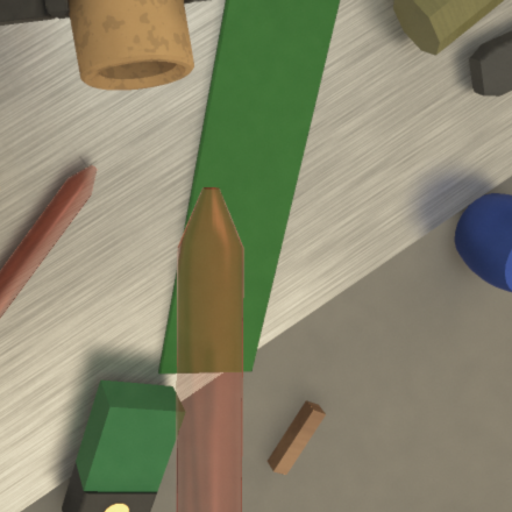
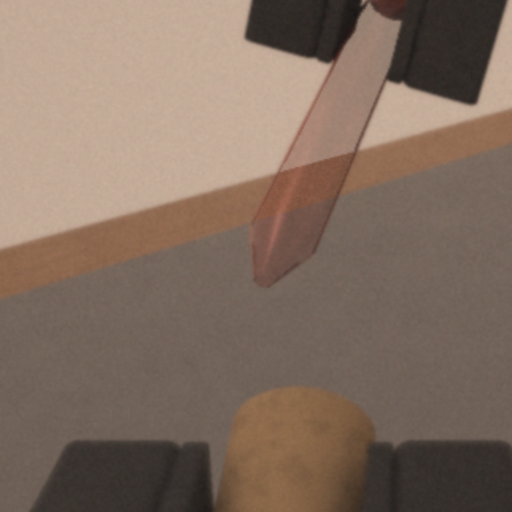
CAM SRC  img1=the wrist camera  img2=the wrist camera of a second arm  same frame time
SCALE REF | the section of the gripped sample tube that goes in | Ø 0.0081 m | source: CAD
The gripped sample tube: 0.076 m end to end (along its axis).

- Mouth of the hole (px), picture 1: [138, 75]
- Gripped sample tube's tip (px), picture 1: [211, 188]
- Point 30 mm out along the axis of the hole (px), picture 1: [179, 310]
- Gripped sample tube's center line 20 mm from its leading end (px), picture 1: [210, 351]
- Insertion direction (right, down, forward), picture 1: [-0.16, -0.99, -0.05]
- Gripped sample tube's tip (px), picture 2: [262, 281]
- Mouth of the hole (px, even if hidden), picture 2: [304, 430]
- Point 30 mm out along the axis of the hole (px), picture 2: [333, 226]
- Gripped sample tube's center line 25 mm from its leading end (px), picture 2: [325, 146]
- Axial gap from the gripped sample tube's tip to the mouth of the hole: 15.7 mm
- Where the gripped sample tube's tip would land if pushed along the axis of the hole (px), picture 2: [237, 397]
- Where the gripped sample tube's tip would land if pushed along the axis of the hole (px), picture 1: [189, 59]

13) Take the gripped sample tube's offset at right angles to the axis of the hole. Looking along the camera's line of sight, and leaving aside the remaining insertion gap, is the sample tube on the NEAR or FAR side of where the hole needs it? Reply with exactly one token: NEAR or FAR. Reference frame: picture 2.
NEAR

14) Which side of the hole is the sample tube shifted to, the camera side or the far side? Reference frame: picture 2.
The camera side, 3.5 mm.

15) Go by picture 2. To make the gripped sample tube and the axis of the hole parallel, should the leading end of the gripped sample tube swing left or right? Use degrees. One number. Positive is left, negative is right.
-10

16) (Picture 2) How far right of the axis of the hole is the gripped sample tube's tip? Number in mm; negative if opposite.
-6.9
